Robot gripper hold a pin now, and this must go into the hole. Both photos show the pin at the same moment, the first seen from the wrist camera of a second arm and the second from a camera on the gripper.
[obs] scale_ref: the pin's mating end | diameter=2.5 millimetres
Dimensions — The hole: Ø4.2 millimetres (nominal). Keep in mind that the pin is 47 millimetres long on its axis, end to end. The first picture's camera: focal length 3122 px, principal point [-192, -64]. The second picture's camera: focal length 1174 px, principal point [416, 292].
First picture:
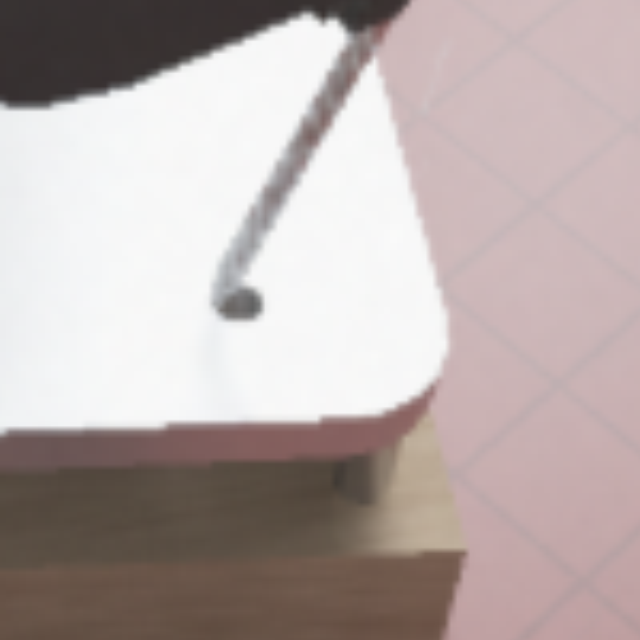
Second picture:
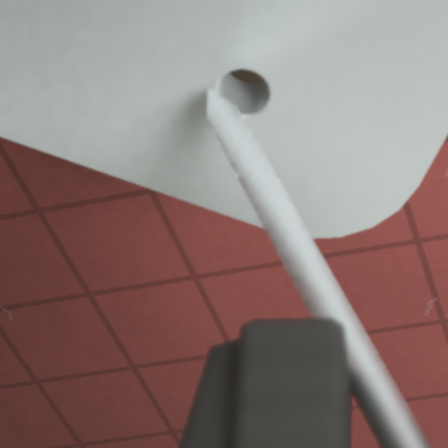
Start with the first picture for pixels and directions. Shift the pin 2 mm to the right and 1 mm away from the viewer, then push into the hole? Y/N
No. Swing the pin's rear end 17° to the left and 14° toward the viewer, pivoting on its tip. Then make that move, and guide it straight in.
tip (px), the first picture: [209, 309]
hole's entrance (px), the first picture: [238, 302]
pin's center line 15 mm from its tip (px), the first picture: [287, 173]
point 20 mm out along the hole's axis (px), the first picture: [266, 136]
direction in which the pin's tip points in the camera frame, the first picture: [-0.35, 0.78, 0.51]
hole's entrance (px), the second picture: [243, 93]
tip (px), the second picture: [209, 91]
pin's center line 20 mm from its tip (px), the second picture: [287, 232]
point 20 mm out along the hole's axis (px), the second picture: [216, 244]
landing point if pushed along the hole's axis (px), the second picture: [210, 89]
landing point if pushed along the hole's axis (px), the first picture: [209, 311]
